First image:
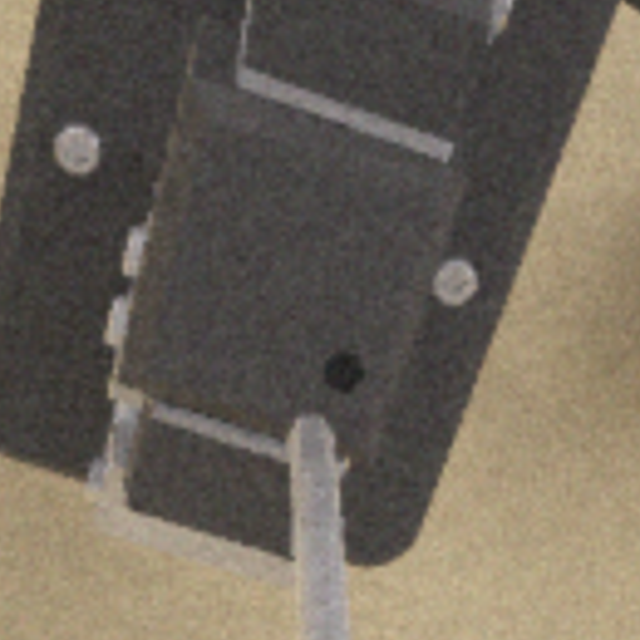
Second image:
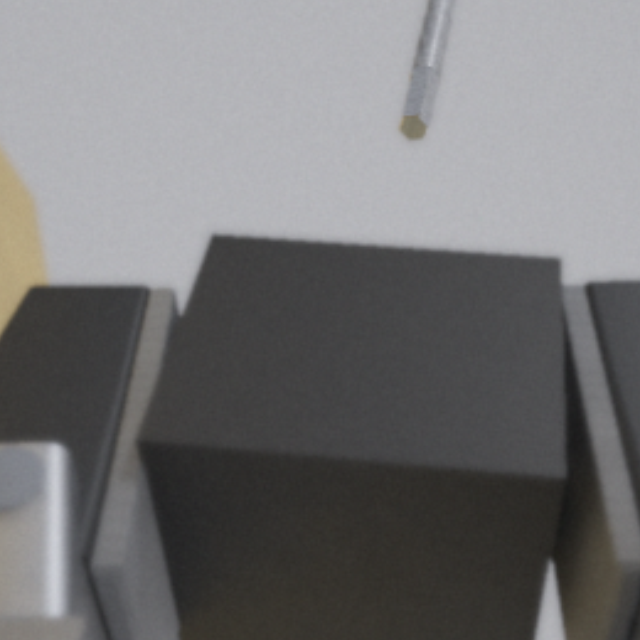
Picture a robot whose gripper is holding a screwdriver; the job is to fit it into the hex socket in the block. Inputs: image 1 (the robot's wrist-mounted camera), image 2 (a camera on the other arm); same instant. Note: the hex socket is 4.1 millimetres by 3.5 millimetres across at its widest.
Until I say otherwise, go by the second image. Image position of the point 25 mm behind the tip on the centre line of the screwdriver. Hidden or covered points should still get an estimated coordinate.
(438, 15)

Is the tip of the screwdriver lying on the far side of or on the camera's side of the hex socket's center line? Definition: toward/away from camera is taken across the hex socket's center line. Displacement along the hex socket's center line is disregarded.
far side

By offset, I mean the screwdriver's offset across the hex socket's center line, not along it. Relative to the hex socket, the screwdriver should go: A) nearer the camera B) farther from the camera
A

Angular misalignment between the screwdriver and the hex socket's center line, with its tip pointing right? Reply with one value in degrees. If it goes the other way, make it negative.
-2

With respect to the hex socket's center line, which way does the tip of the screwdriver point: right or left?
left

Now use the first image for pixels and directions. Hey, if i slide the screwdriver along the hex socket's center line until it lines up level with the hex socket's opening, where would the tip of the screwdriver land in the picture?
(311, 303)

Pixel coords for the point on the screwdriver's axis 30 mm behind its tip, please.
(321, 591)

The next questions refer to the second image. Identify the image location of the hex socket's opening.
(323, 278)

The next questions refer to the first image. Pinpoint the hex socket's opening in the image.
(343, 372)

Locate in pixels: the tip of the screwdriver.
(310, 434)

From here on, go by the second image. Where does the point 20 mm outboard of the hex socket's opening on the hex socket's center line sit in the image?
(354, 144)

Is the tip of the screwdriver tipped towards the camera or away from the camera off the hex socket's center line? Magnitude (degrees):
away, 1 degree

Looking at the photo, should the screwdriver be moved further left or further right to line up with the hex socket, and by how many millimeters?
Further left, 5 mm

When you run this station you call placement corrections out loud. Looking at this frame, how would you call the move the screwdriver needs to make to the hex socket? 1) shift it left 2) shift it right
1

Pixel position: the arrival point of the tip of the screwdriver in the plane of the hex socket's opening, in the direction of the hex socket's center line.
(381, 324)

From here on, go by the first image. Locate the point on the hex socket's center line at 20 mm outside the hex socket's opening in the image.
(345, 457)

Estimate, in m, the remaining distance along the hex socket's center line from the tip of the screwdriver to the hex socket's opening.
0.031 m

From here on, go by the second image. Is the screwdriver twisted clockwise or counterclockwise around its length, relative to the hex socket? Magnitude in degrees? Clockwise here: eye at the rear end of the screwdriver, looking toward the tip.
counterclockwise, 19 degrees

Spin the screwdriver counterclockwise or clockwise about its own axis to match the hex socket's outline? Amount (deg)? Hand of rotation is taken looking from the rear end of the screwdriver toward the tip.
clockwise, 19 degrees

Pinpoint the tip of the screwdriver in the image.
(413, 129)

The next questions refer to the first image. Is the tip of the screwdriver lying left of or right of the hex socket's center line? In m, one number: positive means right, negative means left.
-0.003

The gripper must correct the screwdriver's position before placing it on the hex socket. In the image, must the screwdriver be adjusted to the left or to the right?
To the right

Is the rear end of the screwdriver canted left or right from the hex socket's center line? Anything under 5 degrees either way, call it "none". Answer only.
none
